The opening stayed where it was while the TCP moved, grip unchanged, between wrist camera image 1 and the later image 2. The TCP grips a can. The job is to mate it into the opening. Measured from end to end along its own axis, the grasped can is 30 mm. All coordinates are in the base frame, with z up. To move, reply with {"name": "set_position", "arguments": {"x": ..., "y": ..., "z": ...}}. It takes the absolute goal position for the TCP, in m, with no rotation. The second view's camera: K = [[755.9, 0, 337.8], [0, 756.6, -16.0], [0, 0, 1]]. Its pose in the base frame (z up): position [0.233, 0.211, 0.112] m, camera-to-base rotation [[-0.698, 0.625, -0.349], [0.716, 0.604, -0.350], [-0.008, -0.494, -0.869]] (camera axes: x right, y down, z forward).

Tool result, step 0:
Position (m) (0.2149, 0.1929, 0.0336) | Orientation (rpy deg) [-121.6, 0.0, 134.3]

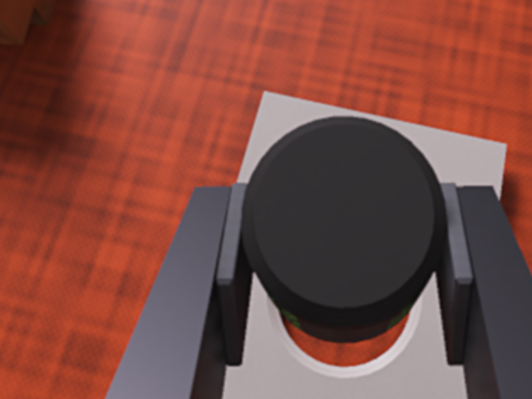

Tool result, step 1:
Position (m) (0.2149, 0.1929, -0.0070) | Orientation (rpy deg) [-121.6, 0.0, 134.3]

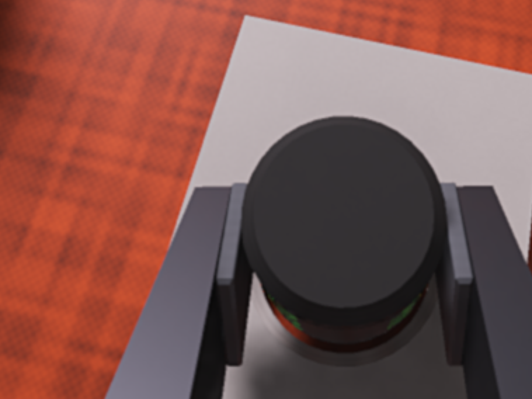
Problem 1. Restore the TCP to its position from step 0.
{"name": "set_position", "arguments": {"x": 0.2149, "y": 0.1929, "z": 0.0336}}

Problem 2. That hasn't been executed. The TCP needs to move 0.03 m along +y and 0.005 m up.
{"name": "set_position", "arguments": {"x": 0.2149, "y": 0.2229, "z": -0.0020}}
